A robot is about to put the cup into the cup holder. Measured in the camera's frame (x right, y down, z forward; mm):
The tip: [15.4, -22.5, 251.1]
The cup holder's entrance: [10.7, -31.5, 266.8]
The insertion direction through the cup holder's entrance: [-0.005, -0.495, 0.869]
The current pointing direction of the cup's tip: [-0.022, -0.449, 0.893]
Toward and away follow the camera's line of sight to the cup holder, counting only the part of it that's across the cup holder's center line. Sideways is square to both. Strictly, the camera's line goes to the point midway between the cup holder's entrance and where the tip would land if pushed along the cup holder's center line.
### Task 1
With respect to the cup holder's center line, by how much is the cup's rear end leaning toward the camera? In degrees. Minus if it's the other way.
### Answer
2.8
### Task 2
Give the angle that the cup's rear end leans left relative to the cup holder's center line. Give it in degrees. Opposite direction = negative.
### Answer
-1.4
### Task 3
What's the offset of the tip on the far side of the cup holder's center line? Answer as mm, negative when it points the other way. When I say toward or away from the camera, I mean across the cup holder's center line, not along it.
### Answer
0.7
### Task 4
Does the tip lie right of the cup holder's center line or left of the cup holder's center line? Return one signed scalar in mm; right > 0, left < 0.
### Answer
4.5
